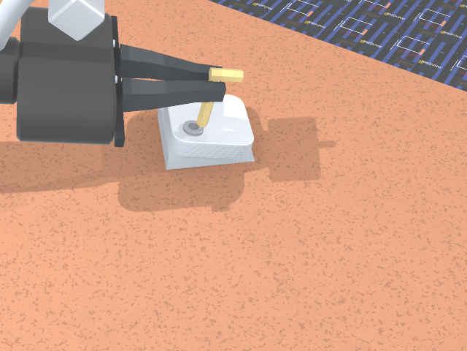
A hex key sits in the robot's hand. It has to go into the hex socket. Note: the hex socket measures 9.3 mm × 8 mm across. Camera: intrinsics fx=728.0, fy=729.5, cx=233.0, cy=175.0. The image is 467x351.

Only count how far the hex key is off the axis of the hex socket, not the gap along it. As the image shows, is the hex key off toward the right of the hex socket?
Yes
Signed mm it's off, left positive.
-5.4 mm
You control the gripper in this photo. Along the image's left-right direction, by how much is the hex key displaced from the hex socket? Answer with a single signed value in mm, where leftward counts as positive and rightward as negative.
-5.4 mm
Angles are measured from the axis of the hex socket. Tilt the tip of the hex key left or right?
Right
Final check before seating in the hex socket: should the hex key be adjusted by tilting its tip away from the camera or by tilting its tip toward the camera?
It should be adjusted by tilting its tip 9.1° toward the camera.
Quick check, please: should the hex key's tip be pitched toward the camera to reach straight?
Yes
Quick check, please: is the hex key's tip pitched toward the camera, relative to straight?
No
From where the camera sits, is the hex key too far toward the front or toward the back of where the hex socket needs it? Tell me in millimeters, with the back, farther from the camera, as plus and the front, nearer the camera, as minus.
-4.0 mm
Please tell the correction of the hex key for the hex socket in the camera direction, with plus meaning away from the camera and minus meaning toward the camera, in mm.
+4.0 mm
